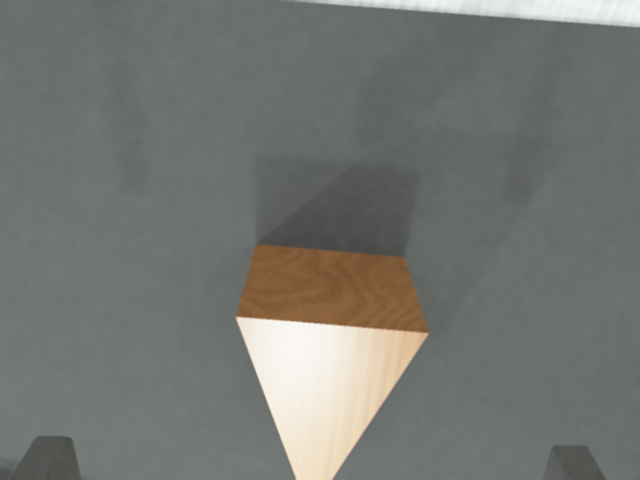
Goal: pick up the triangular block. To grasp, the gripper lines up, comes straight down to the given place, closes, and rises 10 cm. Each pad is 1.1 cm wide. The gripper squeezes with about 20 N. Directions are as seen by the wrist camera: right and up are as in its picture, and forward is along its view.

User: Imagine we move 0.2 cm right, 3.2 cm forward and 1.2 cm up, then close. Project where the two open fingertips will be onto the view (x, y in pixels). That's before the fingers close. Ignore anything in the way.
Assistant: (144, 364) and (501, 371)

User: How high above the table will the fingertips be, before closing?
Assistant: 2.7 cm

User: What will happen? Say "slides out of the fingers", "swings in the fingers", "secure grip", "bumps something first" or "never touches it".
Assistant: secure grip

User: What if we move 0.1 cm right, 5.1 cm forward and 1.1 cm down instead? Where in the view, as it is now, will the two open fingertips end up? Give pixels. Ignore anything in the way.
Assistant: (159, 427) and (473, 432)

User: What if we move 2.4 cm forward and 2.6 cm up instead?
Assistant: (124, 313) and (502, 321)

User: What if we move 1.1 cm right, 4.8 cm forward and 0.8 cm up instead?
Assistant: (192, 364) and (511, 370)

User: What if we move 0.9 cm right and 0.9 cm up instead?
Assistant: (123, 418) and (588, 426)
